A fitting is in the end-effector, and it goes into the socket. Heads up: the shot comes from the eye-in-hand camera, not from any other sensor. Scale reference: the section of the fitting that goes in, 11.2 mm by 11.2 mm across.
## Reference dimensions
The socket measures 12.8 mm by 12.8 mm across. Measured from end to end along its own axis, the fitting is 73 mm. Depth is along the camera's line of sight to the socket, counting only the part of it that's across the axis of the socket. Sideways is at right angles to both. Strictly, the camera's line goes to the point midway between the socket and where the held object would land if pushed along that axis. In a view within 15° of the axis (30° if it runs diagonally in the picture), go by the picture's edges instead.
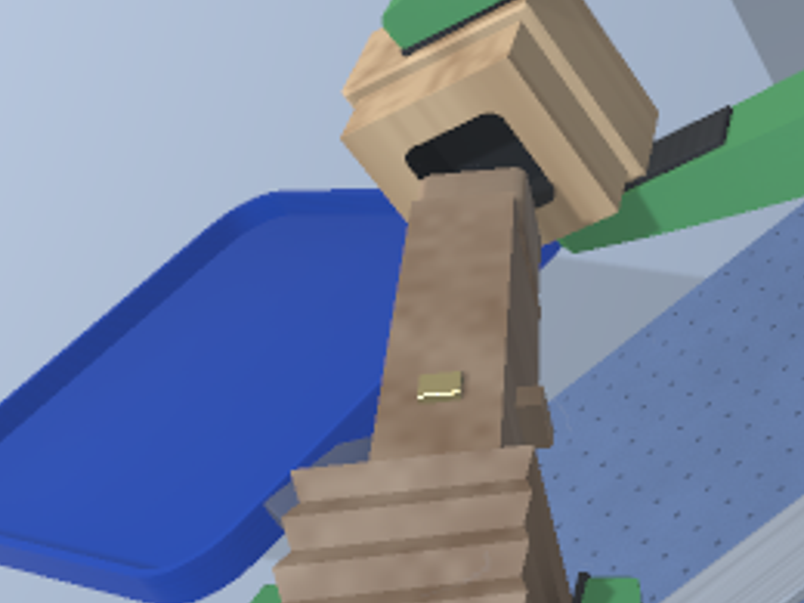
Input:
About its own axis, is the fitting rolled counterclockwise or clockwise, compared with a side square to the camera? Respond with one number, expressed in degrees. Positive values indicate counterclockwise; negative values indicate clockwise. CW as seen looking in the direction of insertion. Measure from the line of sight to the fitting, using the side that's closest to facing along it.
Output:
14
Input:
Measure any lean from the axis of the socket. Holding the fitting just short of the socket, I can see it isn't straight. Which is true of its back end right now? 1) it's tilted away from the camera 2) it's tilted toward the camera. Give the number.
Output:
1
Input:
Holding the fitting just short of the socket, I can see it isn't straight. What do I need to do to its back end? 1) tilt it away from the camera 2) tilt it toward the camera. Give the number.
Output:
2
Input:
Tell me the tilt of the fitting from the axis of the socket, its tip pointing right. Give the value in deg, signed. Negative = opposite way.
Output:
-9
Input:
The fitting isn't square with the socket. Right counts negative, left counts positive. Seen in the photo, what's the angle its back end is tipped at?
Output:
-9°
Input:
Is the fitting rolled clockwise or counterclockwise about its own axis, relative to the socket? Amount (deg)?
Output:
25 degrees clockwise
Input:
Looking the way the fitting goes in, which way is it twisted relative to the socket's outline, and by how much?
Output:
Clockwise, 25°
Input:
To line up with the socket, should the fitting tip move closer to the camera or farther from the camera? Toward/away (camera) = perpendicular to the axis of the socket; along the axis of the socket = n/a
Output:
Closer
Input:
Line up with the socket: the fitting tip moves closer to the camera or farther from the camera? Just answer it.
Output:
Closer
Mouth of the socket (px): [480, 175]
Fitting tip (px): [482, 209]
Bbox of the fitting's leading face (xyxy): [422, 166, 540, 251]
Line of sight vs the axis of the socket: 34 degrees
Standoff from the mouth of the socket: 0.0046 m
